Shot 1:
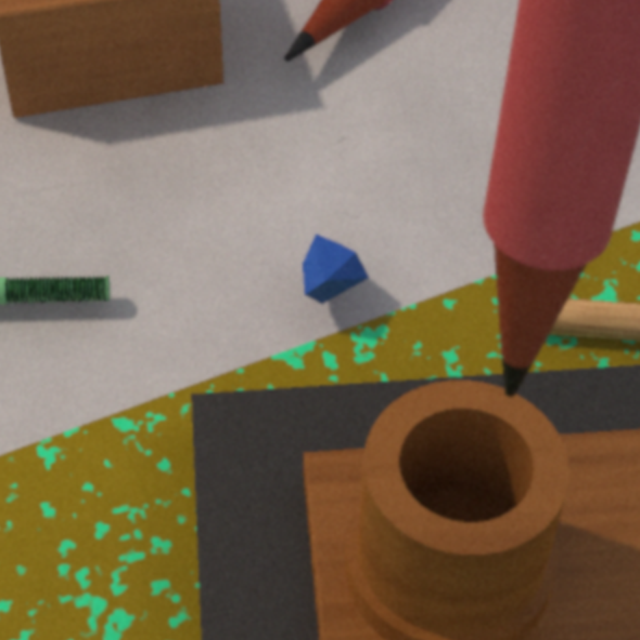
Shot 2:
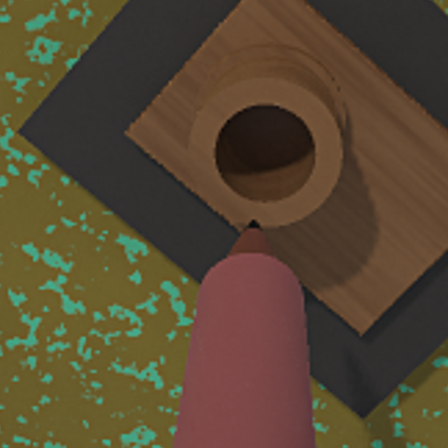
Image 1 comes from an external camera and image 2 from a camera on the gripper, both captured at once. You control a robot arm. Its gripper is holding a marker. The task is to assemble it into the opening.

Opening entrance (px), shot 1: [466, 463]
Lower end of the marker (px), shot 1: [510, 392]
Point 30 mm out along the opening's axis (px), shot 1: [484, 351]
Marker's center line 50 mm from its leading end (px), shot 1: [564, 142]
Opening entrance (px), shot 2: [265, 154]
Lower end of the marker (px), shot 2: [253, 223]
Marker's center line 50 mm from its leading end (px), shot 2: [248, 343]
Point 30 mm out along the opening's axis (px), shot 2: [259, 197]
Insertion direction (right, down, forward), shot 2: [0.01, -0.26, 0.97]
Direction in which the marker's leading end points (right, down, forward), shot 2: [-0.02, -0.26, 0.97]
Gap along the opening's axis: 2.70 cm
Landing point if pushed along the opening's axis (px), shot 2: [259, 181]
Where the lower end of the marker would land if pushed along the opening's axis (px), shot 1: [491, 491]

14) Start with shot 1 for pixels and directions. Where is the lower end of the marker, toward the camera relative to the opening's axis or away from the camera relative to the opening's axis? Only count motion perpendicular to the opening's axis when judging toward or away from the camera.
Toward

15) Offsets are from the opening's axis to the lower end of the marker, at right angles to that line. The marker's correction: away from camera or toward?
Away from the camera.

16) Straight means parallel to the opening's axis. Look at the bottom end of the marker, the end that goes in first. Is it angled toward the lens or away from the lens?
toward

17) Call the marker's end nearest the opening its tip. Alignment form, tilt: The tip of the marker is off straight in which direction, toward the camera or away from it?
The tip is off straight by 2° toward the camera.

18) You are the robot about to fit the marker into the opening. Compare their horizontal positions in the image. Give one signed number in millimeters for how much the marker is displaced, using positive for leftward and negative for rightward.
-4.7 mm

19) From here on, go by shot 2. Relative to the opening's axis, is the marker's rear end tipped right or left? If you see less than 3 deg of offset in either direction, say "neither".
neither

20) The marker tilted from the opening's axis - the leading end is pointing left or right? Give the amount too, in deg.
Left, 2 deg

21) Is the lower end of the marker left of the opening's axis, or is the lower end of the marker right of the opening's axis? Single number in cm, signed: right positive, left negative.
-0.05
